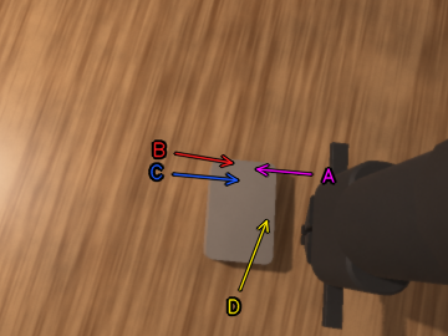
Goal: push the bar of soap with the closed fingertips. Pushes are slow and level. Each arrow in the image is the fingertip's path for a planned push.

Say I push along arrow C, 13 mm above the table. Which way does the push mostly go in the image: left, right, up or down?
right

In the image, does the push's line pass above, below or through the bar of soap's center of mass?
Above it

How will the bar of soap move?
It slides, and turns clockwise by about 25° (seen from above).
